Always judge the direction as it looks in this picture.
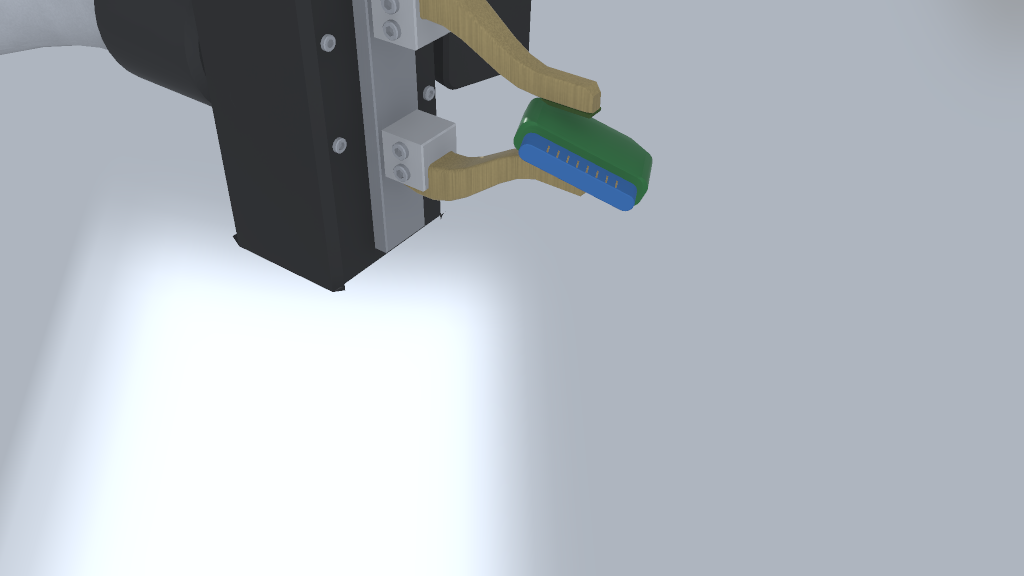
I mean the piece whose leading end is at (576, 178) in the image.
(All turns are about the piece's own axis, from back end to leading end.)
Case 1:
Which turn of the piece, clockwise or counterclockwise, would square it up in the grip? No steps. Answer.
counterclockwise
